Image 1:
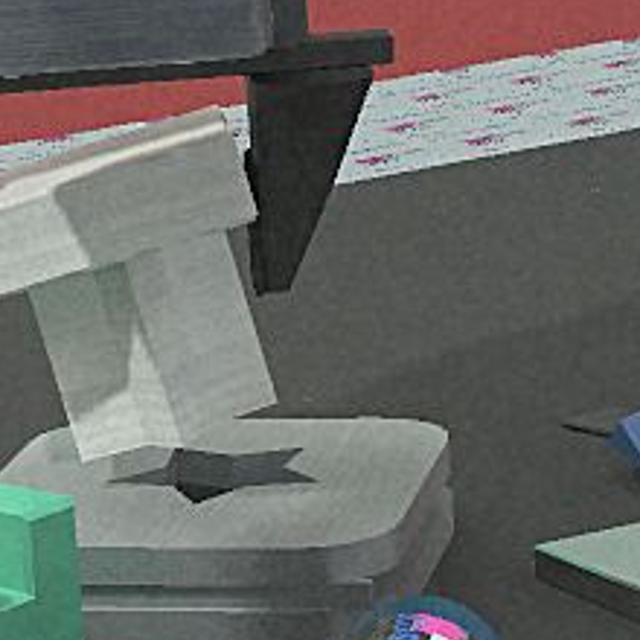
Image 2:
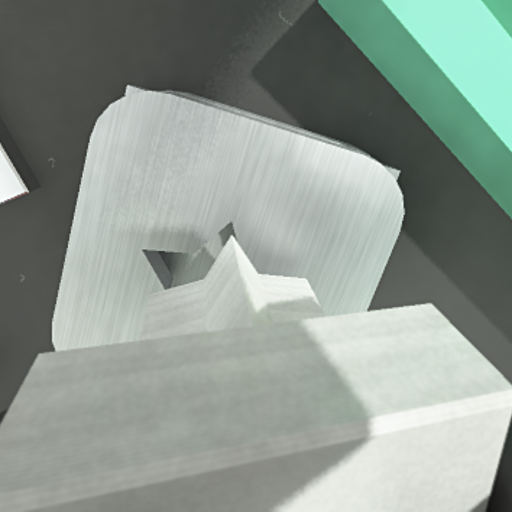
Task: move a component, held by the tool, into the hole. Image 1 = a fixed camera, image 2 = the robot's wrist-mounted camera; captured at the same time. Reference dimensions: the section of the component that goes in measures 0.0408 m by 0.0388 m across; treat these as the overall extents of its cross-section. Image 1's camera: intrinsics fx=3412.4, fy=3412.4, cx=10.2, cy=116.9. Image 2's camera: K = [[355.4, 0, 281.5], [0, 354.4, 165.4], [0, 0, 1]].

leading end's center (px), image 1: (178, 425)
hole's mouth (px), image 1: (220, 472)
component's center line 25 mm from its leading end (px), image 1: (141, 308)
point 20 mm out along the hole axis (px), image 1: (213, 375)
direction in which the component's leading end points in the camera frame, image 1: [0.30, 0.95, 0.10]
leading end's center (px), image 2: (231, 308)
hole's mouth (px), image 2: (209, 291)
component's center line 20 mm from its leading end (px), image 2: (240, 368)
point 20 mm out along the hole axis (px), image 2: (194, 338)
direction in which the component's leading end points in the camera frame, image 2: [-0.23, -0.27, 0.94]
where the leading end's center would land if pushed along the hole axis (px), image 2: (236, 285)
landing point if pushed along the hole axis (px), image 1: (182, 477)
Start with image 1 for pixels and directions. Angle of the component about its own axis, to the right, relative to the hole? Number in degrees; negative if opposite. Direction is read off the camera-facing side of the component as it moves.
16
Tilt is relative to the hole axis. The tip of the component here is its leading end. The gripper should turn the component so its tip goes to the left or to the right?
So the tip goes to the left.
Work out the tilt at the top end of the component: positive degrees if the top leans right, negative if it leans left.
-13°
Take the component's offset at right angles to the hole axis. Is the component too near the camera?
Yes
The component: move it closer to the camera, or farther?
Farther
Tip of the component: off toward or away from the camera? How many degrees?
Toward, 3°
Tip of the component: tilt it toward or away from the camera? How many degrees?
Away, 3°
